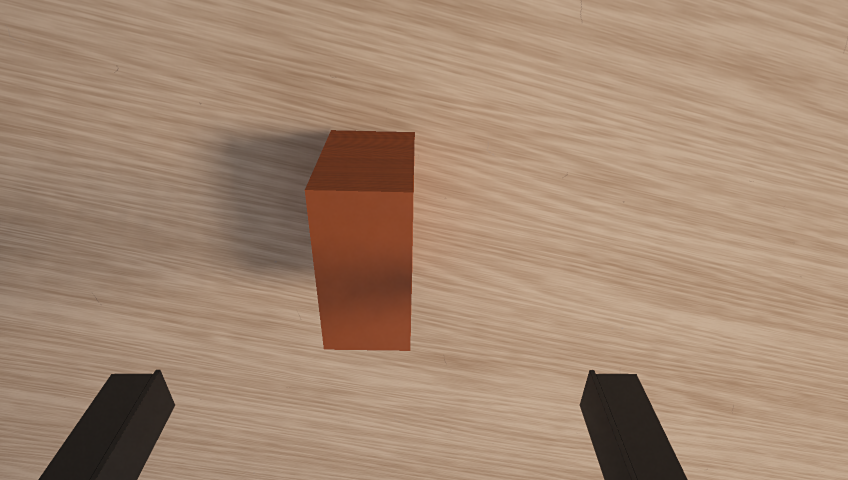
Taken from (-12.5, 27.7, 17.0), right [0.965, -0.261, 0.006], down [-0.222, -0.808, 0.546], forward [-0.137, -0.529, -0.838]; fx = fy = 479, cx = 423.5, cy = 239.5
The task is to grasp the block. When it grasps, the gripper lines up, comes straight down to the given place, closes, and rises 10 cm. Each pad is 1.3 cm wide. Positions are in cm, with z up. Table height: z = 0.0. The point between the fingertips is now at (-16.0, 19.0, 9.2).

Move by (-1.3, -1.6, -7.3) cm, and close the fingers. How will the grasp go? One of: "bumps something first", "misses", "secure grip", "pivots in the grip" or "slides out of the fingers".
secure grip
